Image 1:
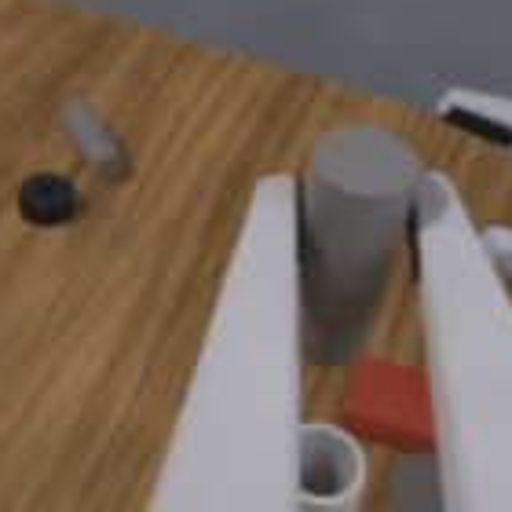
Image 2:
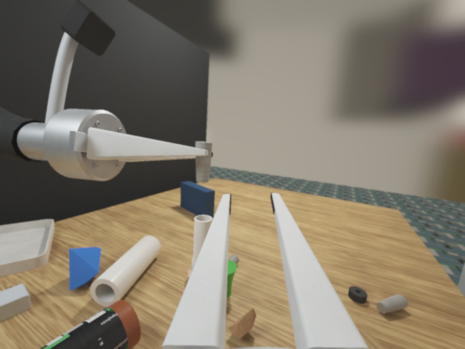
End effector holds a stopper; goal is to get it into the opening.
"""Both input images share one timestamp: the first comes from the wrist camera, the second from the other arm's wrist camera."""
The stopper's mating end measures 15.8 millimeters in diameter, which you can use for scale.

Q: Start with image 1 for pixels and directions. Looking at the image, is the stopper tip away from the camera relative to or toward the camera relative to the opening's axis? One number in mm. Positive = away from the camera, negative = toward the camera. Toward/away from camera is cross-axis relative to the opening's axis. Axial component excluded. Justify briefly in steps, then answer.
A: Image 1: tip at [327, 339], opening at [319, 461]
Image 2: tip at [202, 181], opening at [203, 218]
Let g be the gap along the axis, d the offset away from image 1's camera, and s the offset to the right in image 1
s ≈ -3.4 mm
In image 1 it looks 19.9 mm out along the axis: 0.6 g + 0.8 d + 0.01 s = 19.9
In image 2 it looks 37.9 mm out along the axis: 0.92 g - 0.18 d - 0.34 s = 37.9
Solving: g = 39.1 mm, d = -4.4 mm
Answer: -4.4
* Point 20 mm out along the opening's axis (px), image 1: [334, 395]
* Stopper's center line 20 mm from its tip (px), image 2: [203, 162]
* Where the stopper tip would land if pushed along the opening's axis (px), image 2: [201, 216]
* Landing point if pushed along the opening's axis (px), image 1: [298, 475]
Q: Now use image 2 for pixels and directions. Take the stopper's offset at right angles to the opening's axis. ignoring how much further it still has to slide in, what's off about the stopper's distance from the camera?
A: it's too far
